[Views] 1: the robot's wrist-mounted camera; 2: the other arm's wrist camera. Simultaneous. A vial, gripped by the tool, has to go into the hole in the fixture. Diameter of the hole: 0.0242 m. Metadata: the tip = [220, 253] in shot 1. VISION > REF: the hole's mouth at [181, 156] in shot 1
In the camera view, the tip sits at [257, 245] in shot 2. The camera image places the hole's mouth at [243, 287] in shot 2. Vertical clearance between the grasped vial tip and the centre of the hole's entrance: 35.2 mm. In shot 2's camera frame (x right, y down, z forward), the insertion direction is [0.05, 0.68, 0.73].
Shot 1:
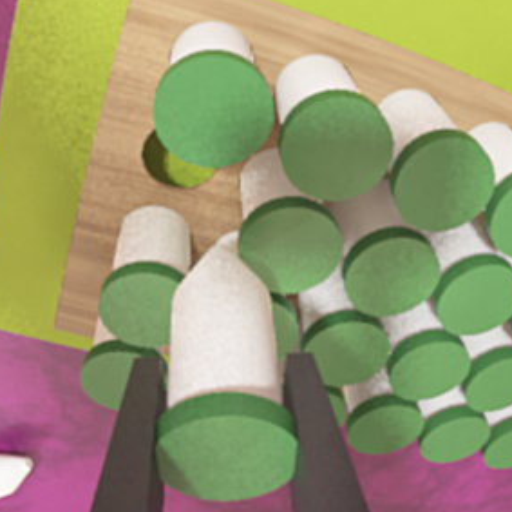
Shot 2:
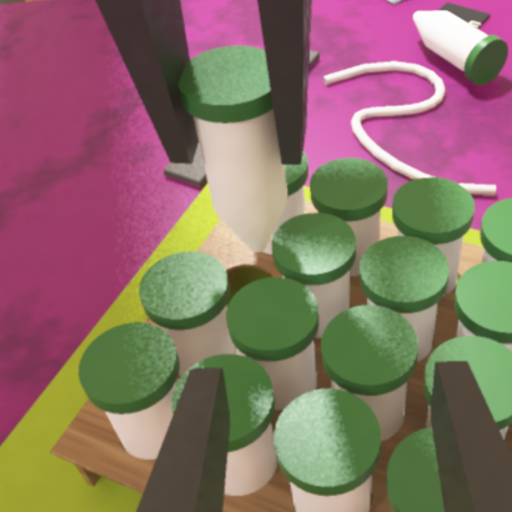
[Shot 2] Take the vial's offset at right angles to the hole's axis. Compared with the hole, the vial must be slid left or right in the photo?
Left
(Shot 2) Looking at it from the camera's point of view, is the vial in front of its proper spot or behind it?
front
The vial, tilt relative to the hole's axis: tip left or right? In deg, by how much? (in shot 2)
0 deg
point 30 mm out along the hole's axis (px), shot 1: [177, 208]
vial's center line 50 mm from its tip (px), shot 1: [224, 397]
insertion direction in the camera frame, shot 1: [-0.01, -0.59, 0.81]
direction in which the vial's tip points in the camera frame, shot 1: [-0.01, -0.59, 0.81]
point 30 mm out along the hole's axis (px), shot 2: [232, 232]
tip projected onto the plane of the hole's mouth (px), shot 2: [268, 311]
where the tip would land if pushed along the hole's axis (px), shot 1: [217, 186]
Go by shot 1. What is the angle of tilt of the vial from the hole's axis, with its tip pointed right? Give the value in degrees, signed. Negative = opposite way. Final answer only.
0
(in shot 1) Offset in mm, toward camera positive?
-10.3 mm
